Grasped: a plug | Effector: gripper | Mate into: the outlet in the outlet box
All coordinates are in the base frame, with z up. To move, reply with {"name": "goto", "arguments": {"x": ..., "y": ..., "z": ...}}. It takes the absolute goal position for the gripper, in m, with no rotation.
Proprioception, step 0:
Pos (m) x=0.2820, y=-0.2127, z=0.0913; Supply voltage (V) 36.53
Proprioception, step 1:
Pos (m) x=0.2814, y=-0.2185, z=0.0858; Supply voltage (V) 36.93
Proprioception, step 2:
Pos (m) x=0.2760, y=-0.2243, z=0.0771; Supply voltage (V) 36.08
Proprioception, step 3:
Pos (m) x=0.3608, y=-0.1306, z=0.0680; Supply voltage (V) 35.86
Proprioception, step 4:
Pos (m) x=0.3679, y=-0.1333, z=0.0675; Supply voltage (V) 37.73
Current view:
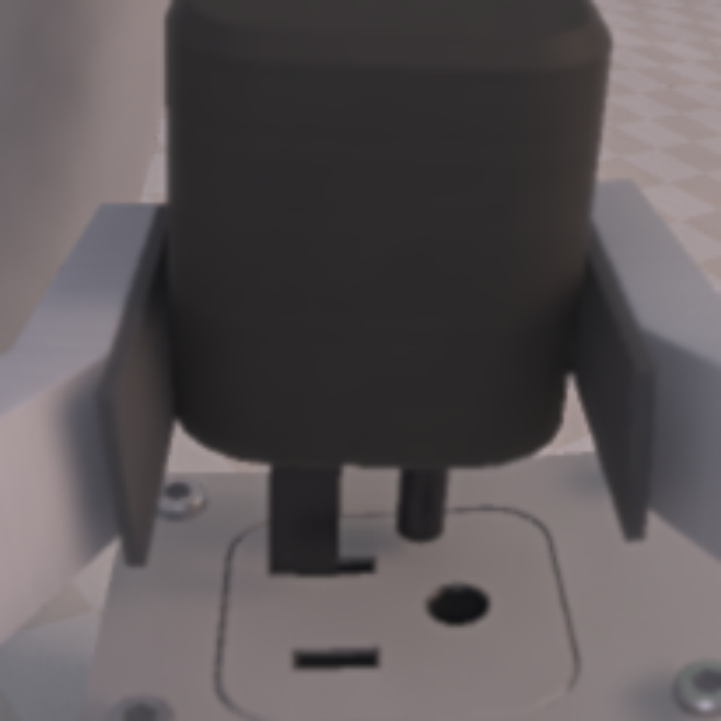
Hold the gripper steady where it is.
{"name": "goto", "arguments": {"x": 0.3679, "y": -0.1333, "z": 0.0675}}
